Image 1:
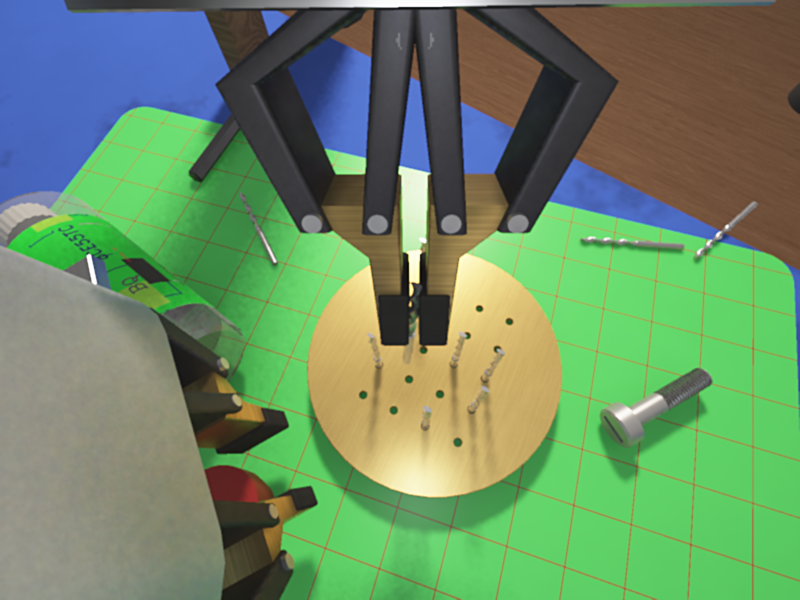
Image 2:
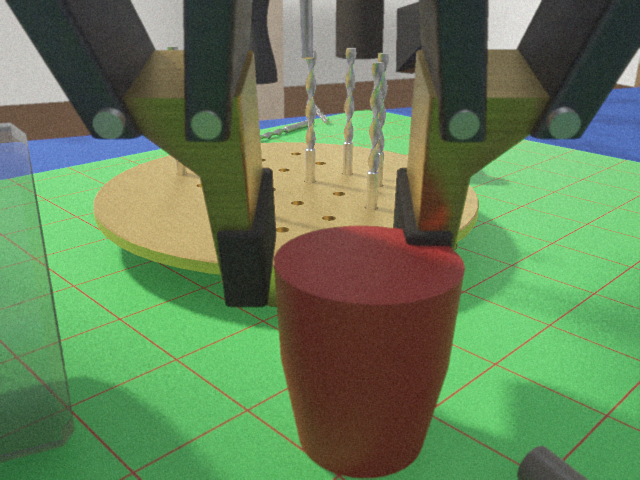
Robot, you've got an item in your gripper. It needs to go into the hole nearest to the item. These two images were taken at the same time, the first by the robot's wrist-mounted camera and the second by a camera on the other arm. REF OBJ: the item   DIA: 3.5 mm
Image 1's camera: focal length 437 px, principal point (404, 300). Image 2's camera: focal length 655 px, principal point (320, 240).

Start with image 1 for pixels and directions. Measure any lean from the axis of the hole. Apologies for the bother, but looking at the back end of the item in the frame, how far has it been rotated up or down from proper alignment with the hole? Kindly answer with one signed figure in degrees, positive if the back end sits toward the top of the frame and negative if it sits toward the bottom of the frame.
+4.4°

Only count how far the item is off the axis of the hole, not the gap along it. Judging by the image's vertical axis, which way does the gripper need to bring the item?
Up

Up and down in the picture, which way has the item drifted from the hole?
Down

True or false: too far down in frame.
True

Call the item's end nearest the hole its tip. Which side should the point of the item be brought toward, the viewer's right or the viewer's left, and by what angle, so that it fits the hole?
The viewer's right, 3.6°

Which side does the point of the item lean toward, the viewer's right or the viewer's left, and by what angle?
The viewer's left, 3.6°

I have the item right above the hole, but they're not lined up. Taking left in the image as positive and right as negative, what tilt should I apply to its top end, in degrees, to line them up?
3.6°
